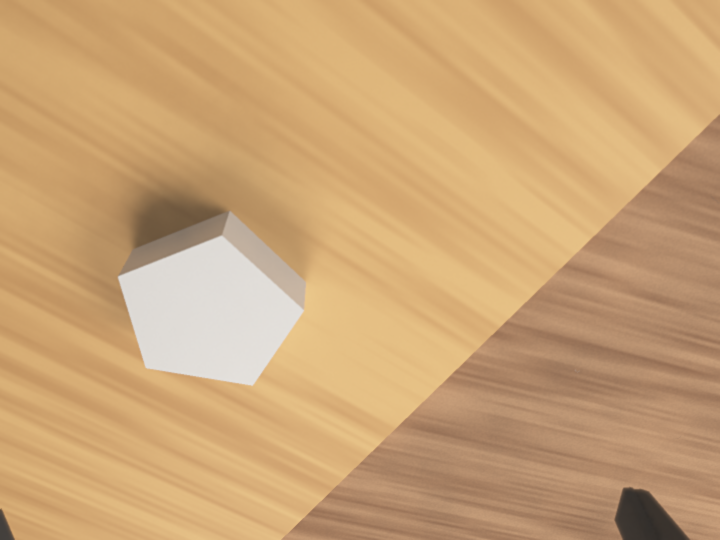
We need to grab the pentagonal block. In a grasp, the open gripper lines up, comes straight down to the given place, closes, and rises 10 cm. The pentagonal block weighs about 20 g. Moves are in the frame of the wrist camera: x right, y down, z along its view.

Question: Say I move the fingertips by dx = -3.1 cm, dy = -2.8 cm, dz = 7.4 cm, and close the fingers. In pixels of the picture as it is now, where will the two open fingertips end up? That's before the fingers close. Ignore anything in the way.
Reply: (39, 316) and (402, 305)

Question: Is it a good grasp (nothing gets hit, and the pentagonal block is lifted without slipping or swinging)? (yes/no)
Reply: yes

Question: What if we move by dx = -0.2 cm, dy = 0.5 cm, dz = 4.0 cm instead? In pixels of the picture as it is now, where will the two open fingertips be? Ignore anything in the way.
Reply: (97, 476) and (540, 462)

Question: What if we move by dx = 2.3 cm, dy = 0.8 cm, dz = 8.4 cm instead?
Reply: (241, 442) and (584, 431)
